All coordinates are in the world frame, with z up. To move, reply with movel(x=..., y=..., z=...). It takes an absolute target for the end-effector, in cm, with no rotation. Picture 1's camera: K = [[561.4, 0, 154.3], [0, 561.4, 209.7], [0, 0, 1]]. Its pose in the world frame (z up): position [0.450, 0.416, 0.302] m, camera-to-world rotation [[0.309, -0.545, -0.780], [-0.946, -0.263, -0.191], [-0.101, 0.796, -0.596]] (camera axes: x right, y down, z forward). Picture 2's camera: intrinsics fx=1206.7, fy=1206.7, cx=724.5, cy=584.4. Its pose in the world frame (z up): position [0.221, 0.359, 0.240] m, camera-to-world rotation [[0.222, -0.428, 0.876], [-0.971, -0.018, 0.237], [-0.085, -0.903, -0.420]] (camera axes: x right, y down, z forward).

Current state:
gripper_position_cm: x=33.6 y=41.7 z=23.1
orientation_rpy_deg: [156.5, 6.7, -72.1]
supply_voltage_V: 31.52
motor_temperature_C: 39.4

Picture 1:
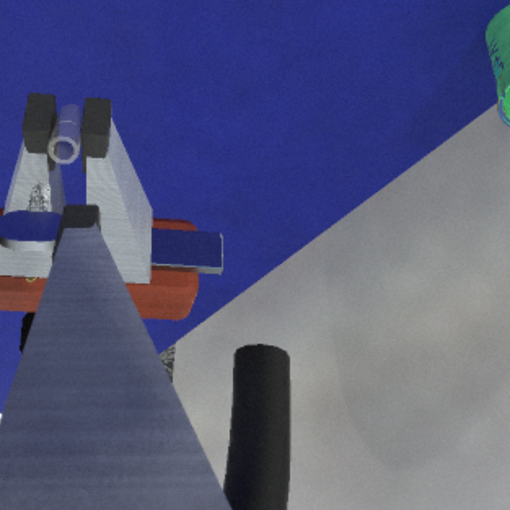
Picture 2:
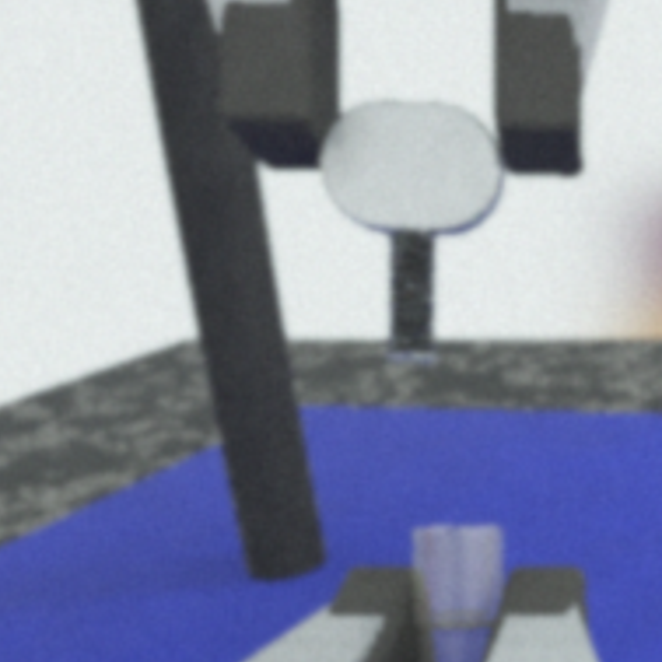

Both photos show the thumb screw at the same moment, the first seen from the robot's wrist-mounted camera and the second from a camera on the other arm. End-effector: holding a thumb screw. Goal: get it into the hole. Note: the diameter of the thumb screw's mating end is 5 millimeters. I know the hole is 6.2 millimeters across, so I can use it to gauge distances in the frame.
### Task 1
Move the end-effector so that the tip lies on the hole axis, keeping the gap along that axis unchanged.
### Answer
movel(x=34.0, y=41.4, z=23.0)
